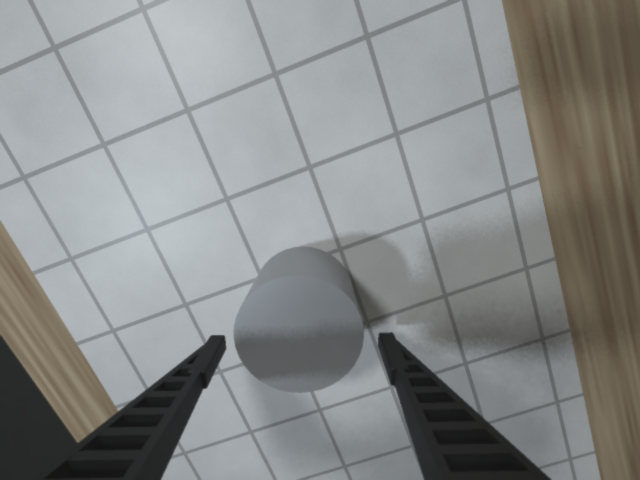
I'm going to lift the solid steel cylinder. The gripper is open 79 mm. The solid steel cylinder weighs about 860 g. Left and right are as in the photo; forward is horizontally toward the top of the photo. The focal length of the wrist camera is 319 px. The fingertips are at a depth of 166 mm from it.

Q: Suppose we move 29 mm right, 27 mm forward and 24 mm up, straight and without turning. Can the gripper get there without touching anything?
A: No

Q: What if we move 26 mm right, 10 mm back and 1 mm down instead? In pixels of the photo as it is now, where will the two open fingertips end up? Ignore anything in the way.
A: (277, 358) and (426, 355)

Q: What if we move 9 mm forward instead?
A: (225, 326) and (378, 324)
